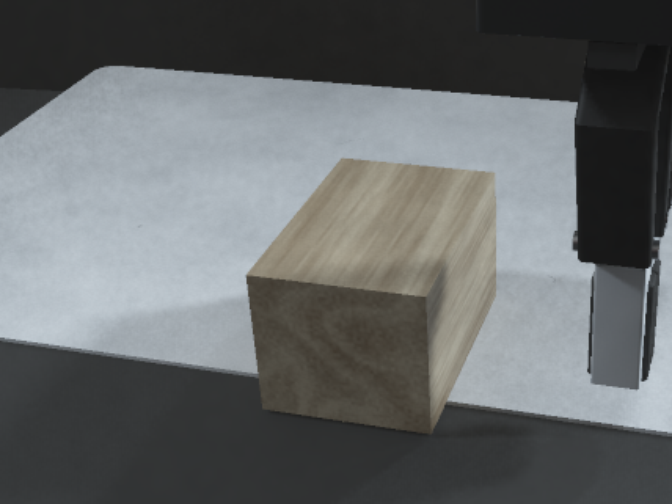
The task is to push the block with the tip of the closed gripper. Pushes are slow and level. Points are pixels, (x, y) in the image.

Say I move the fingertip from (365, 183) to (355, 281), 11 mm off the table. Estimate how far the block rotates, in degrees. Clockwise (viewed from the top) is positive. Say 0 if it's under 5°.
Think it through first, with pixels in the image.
In the image, it goes mostly down.
The center of mass is at (383, 286). Projected to the push's height, it's at (384, 314).
The push's line passes left of the center of mass.
Pushing down, left of the center of mass, turns it counterclockwise.
Answer: -11
